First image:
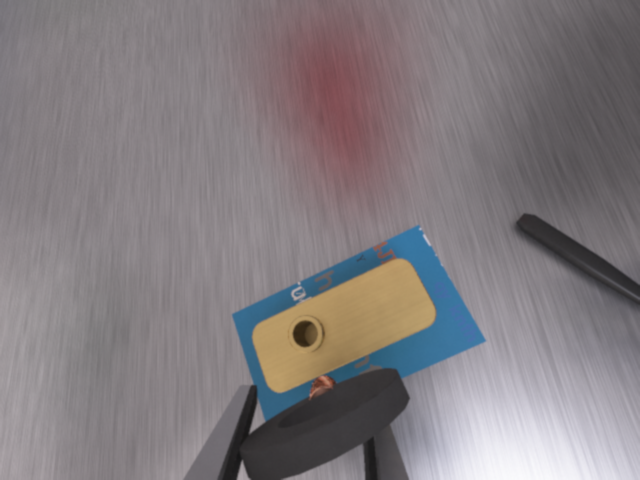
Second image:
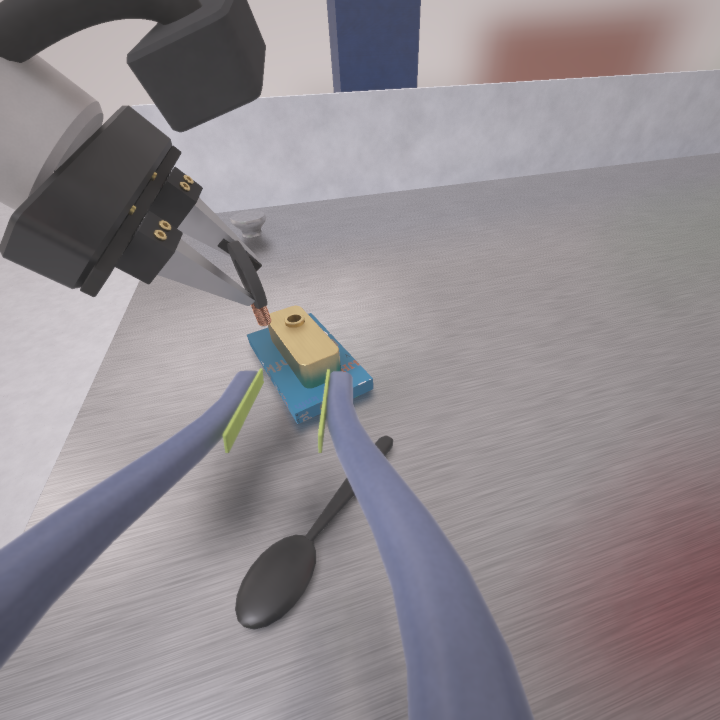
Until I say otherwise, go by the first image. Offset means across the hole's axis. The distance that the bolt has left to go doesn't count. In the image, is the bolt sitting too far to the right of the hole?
Yes

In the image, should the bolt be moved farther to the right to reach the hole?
No

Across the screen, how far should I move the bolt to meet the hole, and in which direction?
9.1 mm to the left

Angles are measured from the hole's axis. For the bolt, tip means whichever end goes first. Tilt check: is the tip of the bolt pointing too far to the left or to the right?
left

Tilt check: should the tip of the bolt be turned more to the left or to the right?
right

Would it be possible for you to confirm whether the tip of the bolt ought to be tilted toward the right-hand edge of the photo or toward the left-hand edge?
It ought to be tilted toward the right-hand edge.

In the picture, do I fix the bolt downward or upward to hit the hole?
Fix it upward in the picture.
